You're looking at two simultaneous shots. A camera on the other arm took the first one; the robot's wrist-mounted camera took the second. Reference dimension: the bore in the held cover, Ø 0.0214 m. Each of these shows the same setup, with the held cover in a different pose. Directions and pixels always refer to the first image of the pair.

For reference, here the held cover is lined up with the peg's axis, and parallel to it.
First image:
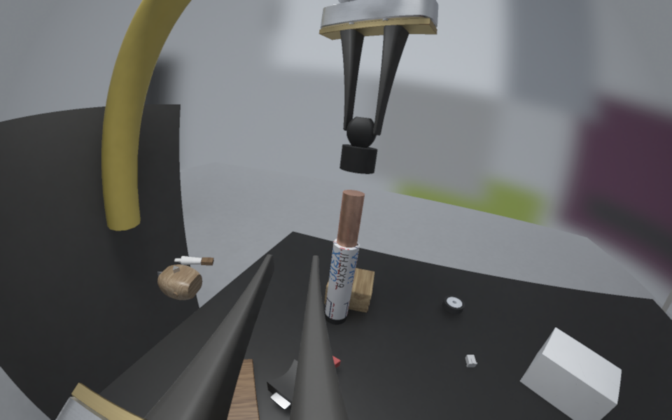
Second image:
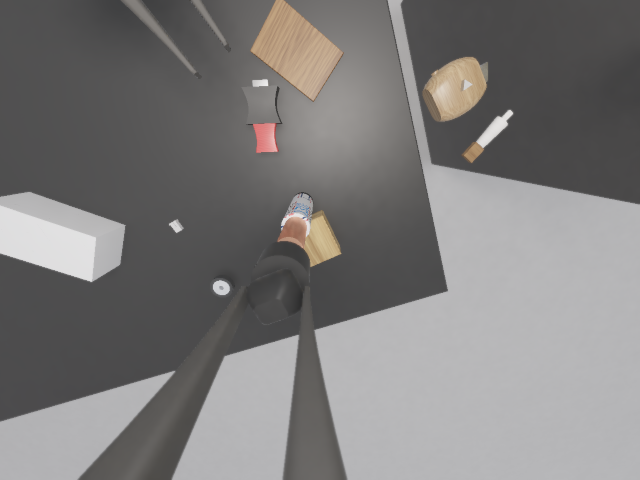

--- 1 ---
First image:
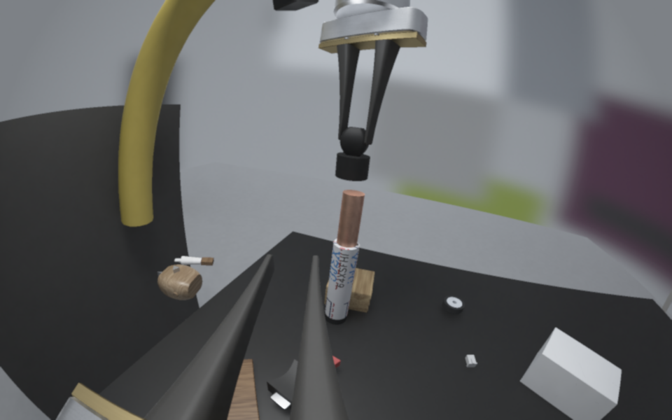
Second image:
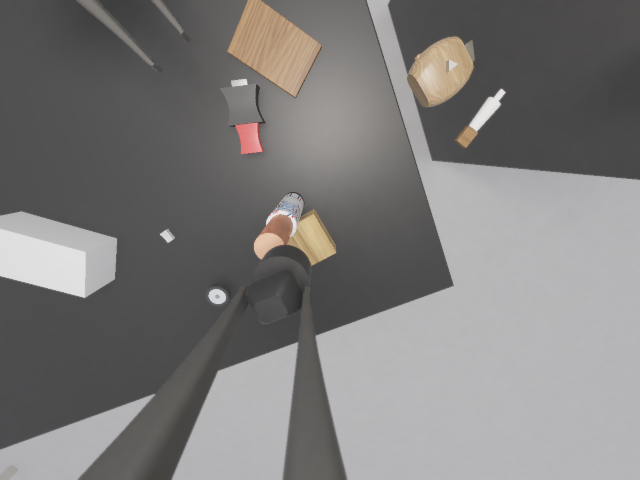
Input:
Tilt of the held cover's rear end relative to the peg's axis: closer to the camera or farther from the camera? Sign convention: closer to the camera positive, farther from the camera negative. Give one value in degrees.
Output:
3
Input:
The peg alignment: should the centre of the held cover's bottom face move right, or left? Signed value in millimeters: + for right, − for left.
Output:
4.4
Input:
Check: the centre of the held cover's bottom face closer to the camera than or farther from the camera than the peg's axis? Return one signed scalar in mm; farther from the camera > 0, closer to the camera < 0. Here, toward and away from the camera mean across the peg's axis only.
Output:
15.1
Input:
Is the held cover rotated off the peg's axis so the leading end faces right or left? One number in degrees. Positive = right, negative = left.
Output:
1
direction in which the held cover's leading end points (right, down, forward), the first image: [-0.08, 0.92, 0.38]
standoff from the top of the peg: 11.9 mm

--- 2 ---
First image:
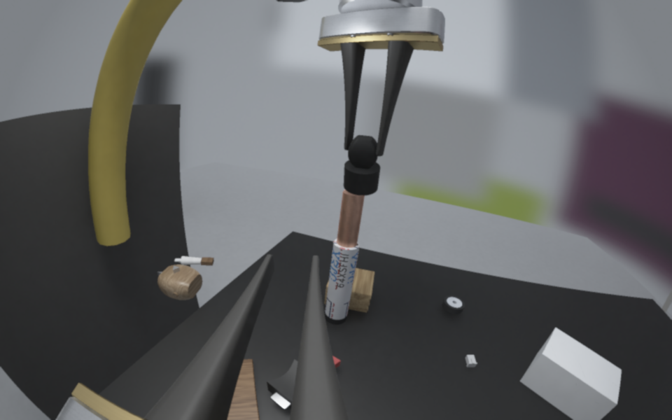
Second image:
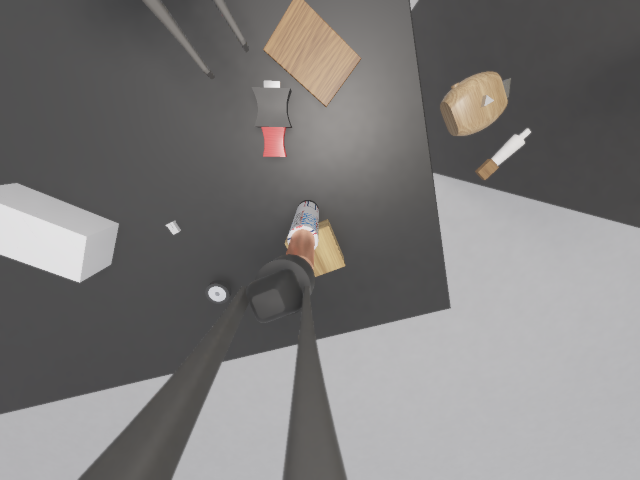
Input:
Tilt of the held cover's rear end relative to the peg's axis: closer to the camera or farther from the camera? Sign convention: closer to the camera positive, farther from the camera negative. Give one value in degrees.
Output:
17
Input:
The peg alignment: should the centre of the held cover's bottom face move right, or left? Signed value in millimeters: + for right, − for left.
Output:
-5.5
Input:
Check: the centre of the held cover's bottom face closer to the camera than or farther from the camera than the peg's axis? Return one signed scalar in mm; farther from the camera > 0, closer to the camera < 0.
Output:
1.0
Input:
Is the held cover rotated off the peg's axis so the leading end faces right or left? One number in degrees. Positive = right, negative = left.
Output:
3
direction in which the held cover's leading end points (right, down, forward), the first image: [-0.02, 0.81, 0.59]
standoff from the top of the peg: 6.7 mm

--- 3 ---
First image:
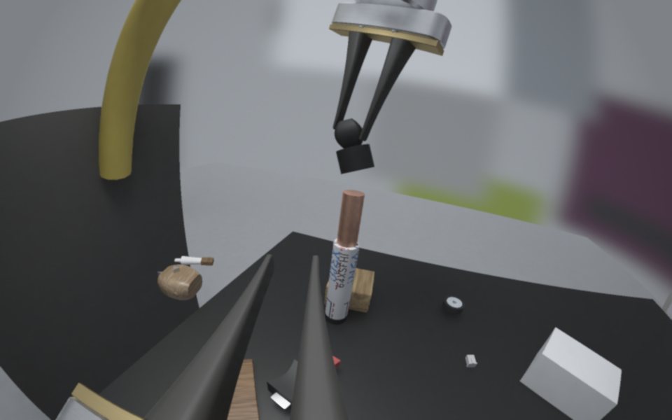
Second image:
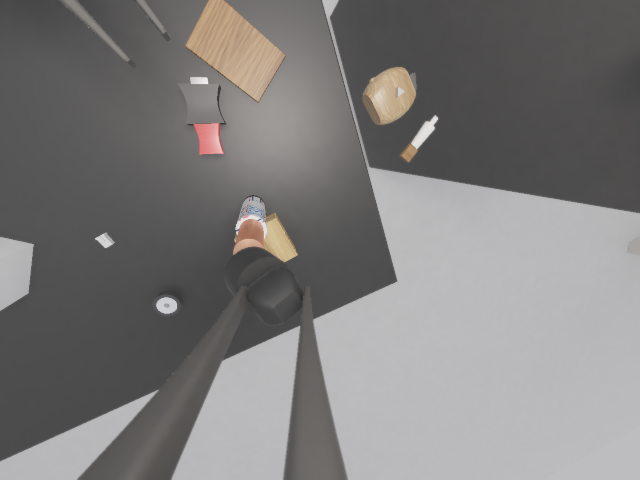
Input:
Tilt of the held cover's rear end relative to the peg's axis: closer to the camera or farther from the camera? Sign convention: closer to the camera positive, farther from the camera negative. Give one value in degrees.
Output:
-10
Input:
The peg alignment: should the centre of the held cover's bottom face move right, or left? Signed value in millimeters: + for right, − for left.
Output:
-0.9
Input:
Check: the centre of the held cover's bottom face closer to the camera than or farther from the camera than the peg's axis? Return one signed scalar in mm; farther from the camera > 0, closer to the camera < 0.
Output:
4.1
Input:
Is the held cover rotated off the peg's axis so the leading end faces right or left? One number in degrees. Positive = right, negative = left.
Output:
20
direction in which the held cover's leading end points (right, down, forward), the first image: [0.22, 0.97, 0.13]
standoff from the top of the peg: 20.8 mm
